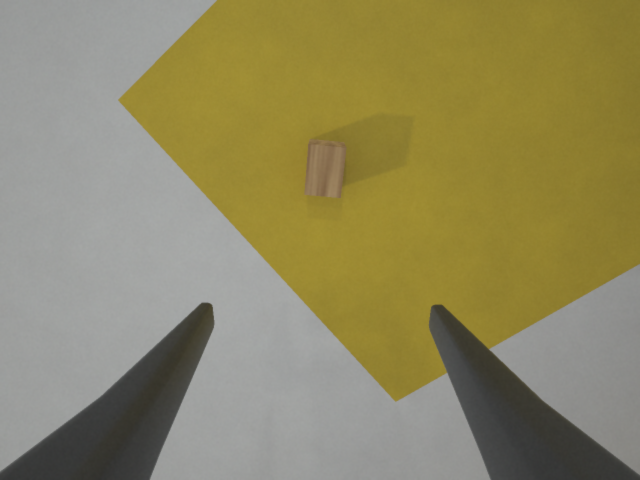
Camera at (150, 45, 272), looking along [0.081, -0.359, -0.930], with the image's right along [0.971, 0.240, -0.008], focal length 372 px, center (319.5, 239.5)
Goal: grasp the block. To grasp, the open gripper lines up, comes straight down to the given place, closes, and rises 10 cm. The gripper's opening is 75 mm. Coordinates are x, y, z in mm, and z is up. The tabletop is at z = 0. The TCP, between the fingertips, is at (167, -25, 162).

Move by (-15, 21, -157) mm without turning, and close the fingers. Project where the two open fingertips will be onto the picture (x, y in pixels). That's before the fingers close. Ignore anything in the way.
(256, 163) and (361, 164)

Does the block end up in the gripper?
Yes.
